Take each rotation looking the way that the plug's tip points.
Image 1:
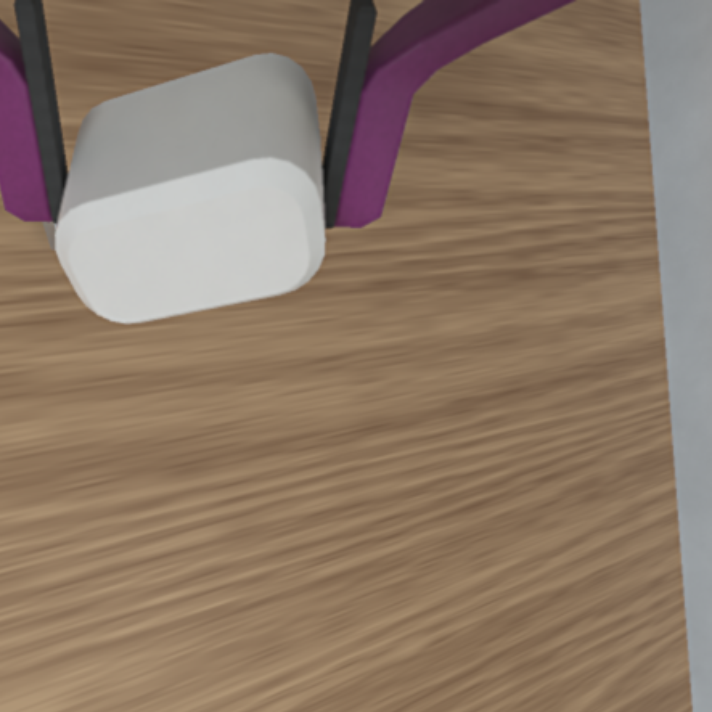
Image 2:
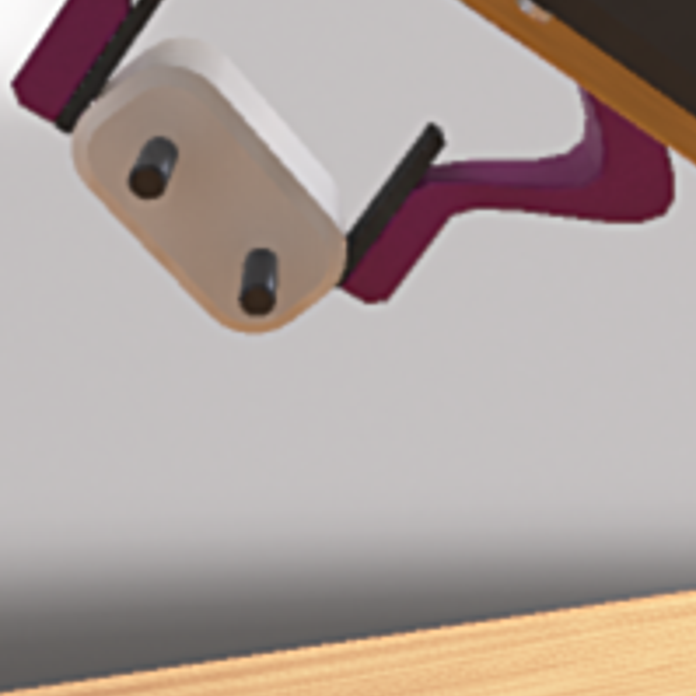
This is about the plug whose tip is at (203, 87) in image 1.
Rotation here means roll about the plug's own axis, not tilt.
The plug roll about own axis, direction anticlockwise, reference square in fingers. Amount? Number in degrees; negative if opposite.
17
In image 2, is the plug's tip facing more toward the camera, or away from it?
Toward
